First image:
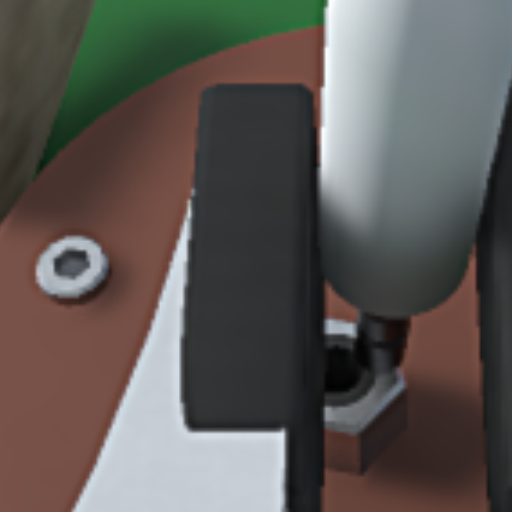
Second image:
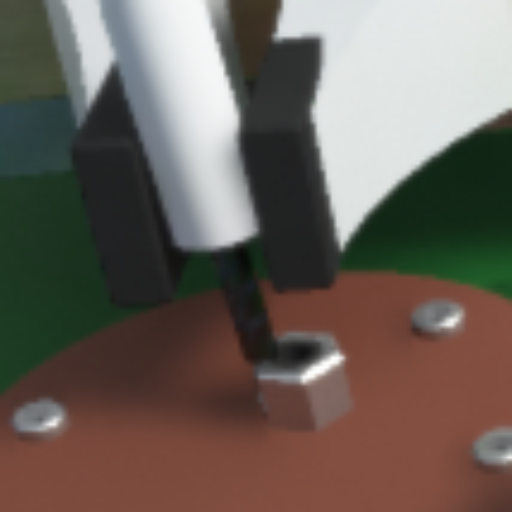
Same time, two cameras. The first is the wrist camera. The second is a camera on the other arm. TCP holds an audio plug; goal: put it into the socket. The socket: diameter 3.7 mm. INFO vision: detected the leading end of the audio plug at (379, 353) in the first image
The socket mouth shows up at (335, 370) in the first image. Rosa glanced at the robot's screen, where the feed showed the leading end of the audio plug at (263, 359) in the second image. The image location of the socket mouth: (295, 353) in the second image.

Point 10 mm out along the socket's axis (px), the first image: (328, 287)
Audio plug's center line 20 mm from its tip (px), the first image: (400, 194)
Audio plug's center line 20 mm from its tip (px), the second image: (203, 169)
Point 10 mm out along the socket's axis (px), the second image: (273, 263)
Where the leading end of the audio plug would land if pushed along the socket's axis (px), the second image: (264, 362)
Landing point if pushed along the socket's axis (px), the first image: (379, 355)
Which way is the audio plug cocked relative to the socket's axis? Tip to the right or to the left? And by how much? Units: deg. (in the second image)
Right, 3°
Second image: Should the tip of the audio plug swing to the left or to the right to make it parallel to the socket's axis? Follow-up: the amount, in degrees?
Left, 3°
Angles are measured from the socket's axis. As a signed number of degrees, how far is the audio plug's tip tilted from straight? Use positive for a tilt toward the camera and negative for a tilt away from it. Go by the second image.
+6°
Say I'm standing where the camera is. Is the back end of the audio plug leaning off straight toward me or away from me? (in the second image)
Away
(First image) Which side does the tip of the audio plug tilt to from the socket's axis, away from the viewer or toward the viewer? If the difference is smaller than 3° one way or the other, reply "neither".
Away
